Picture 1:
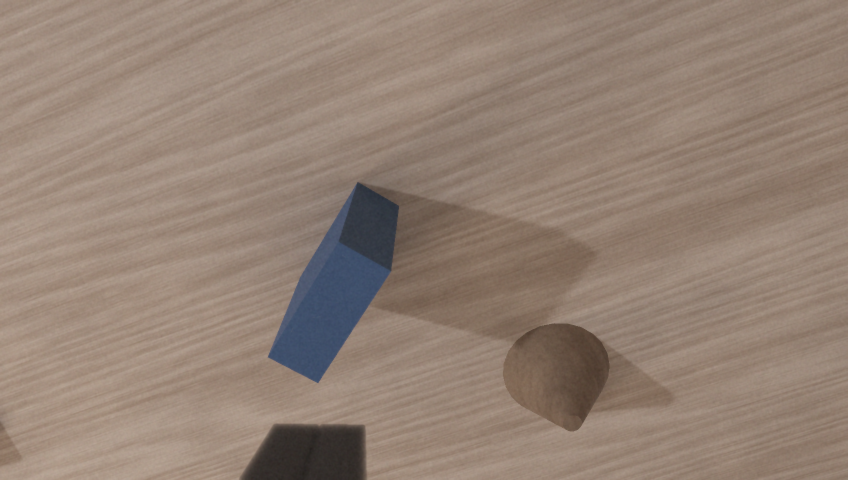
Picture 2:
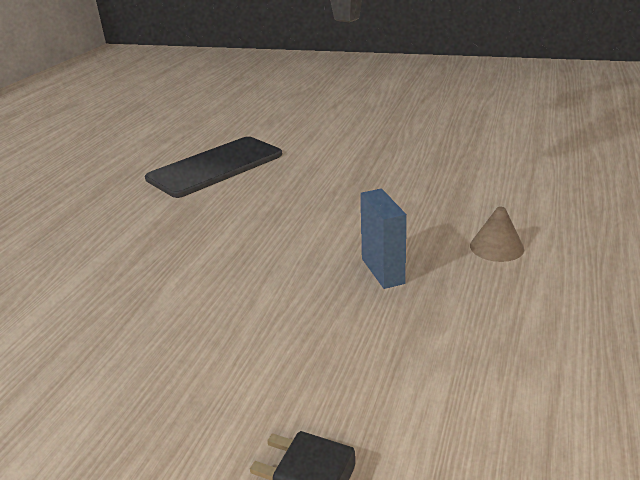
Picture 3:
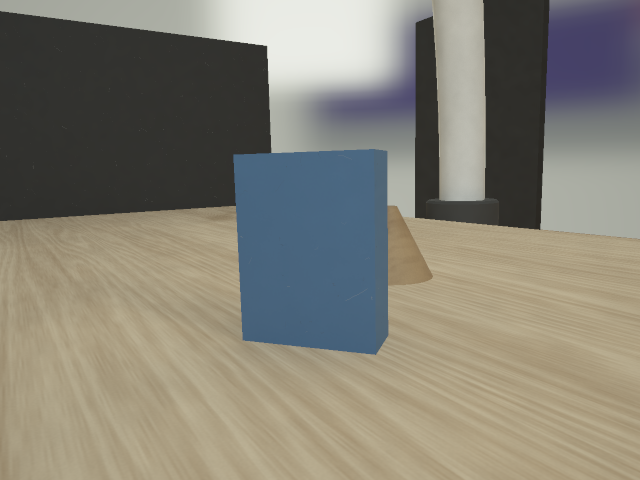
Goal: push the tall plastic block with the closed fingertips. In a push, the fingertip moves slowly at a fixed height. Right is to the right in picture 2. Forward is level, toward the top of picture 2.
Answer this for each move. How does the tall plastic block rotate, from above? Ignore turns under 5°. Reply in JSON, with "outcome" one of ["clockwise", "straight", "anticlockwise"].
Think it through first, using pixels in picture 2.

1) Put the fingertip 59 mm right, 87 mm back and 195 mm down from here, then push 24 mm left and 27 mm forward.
Center of mass: [382, 238]
Path: [430, 286] to [397, 269]
Looking along the push, its line passes 2 mm left of the center of mass.
That leaves almost no lever to turn it.
Answer: {"outcome": "straight"}
